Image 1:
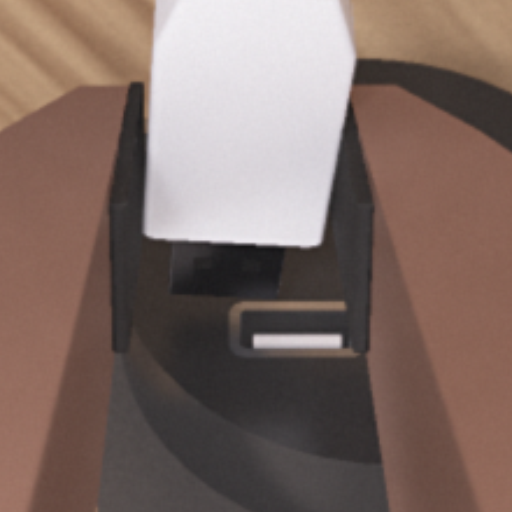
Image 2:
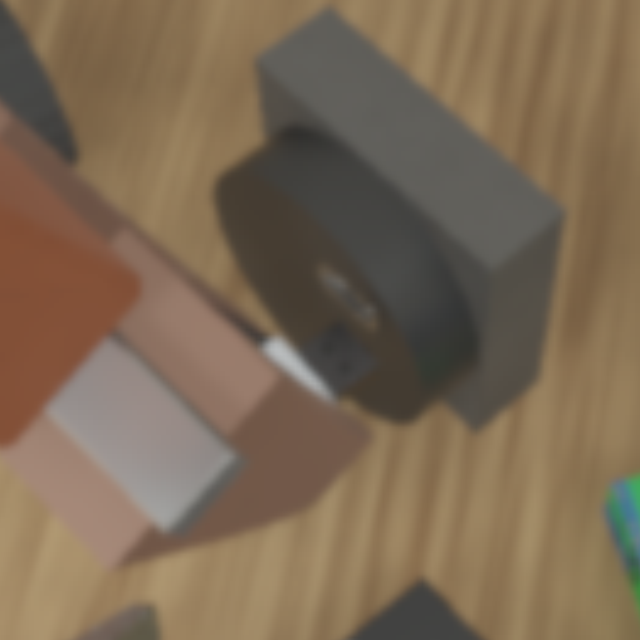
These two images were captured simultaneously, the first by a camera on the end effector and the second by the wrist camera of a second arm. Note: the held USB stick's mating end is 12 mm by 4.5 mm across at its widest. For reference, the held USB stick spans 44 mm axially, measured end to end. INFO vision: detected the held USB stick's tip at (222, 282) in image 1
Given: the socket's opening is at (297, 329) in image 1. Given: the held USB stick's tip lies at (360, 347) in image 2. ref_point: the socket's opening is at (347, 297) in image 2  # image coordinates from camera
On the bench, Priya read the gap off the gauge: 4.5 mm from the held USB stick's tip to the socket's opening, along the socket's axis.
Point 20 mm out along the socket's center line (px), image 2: (267, 360)
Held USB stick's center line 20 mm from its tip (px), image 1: (238, 154)
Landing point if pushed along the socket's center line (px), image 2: (377, 333)
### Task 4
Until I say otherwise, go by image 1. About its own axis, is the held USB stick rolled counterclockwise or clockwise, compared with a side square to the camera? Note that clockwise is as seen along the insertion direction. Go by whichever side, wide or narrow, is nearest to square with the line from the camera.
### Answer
Counterclockwise
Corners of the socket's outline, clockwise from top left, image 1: (239, 310), (353, 310), (356, 348), (240, 348)
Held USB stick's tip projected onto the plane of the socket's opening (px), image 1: (222, 307)
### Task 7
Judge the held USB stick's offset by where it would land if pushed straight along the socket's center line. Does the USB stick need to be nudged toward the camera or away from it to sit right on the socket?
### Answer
Toward it
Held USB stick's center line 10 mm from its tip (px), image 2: (318, 376)
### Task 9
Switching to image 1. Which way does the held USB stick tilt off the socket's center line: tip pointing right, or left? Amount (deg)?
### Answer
Left, 5°
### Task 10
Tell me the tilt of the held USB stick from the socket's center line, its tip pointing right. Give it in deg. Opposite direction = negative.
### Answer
-5
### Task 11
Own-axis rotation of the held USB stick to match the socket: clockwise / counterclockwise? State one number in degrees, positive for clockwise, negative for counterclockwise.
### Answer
0
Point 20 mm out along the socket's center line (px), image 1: (303, 206)
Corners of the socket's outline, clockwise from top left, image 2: (324, 268), (370, 311), (371, 325), (325, 283)
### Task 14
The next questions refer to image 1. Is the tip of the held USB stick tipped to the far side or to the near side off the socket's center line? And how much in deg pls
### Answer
0°
